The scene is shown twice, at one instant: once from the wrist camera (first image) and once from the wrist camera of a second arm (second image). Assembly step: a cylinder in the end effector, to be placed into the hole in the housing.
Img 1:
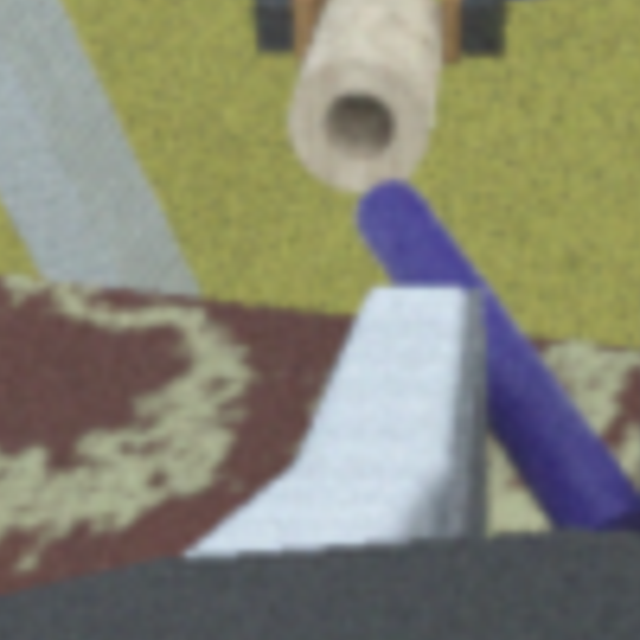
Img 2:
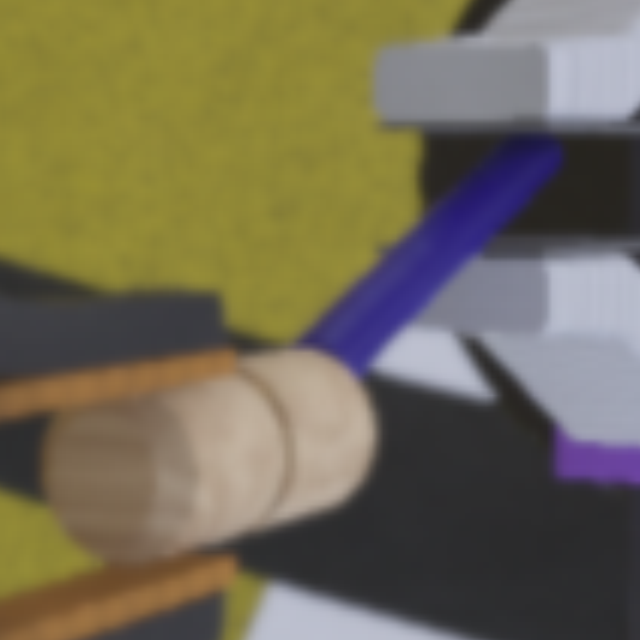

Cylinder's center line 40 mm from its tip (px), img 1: (583, 492)
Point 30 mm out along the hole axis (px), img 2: (479, 387)
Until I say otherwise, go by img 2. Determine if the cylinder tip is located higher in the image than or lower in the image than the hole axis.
Higher
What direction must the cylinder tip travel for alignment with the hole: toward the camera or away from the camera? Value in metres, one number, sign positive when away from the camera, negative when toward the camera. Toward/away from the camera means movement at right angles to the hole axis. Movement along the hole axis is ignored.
-0.003
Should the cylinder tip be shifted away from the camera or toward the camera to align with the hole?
Toward
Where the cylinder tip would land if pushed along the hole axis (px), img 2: (255, 383)
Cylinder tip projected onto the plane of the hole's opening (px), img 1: (398, 169)
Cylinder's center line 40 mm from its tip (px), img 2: (508, 175)
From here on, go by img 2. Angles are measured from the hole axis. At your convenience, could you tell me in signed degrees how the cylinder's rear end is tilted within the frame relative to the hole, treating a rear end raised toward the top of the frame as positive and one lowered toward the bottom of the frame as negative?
+20°
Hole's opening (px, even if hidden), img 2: (301, 429)
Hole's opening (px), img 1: (359, 126)
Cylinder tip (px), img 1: (390, 213)
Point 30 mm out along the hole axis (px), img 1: (314, 299)
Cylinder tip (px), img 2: (314, 372)
